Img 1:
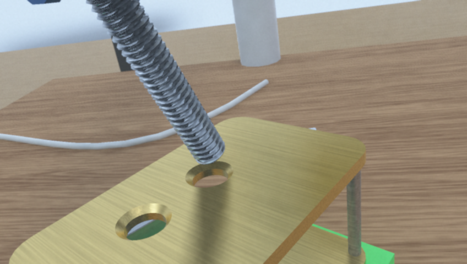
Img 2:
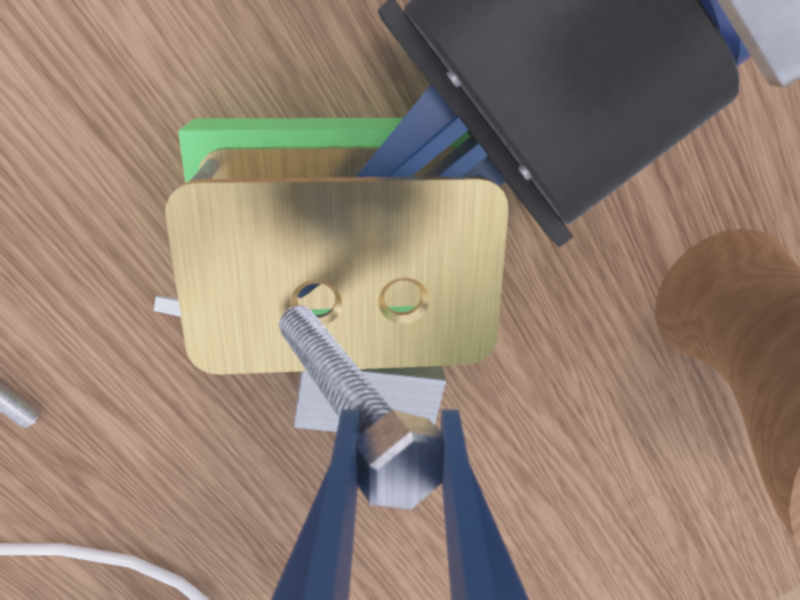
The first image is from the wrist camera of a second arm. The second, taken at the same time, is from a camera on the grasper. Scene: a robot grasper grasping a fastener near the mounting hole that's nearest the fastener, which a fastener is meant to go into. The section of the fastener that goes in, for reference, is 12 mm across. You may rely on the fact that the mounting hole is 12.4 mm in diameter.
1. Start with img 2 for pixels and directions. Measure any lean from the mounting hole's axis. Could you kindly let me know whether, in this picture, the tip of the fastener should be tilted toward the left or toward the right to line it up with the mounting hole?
The tip should be tilted toward the right.
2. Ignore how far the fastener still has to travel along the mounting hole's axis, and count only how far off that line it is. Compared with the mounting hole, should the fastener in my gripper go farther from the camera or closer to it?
It should go closer to the camera.
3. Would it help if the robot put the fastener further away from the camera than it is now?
No
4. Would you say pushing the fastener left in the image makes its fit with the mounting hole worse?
Yes
